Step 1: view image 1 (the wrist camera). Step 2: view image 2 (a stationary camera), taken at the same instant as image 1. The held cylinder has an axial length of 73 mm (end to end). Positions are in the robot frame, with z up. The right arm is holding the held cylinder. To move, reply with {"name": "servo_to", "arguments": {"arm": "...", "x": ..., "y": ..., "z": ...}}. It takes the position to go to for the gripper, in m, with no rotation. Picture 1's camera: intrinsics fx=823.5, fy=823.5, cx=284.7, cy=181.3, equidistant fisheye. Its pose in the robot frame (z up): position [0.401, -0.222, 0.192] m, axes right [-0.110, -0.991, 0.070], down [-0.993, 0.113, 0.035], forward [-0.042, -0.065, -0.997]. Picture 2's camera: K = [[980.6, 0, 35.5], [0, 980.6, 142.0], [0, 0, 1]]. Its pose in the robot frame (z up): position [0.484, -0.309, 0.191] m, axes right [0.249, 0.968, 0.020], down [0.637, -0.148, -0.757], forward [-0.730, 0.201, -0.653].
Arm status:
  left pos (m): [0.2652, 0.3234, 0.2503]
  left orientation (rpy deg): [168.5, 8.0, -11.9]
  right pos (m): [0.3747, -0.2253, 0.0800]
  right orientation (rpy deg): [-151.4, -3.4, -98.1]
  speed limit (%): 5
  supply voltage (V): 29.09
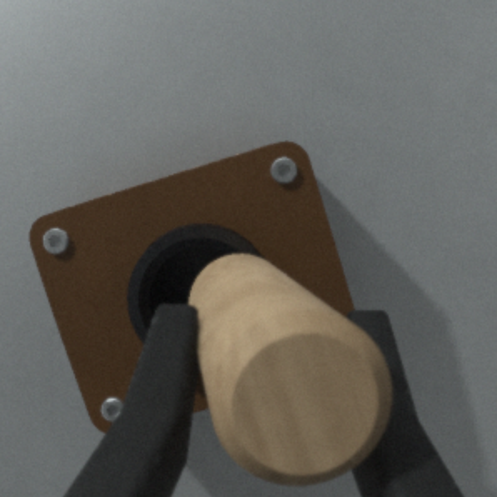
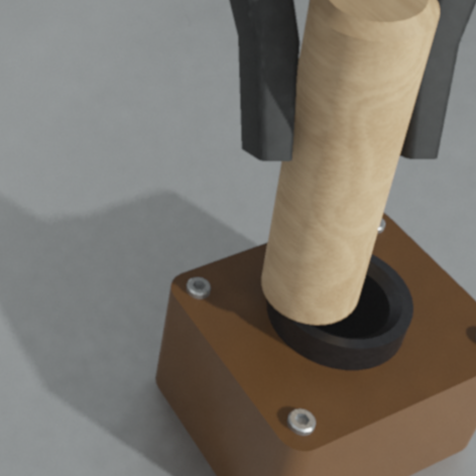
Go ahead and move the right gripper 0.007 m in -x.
{"name": "servo_to", "arguments": {"arm": "right", "x": 0.3677, "y": -0.2253, "z": 0.0800}}
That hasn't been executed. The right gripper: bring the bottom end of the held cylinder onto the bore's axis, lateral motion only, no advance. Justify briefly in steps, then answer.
Now at [0.3747, -0.2253, 0.0800]
Move by [0.0012, 0.0071, 0.0000]
x: 0.3747 + 0.0012 = 0.3759
y: -0.2253 + 0.0071 = -0.2182
z: 0.0800 + 0.0000 = 0.0800
Answer: {"name": "servo_to", "arguments": {"arm": "right", "x": 0.3759, "y": -0.2182, "z": 0.0800}}
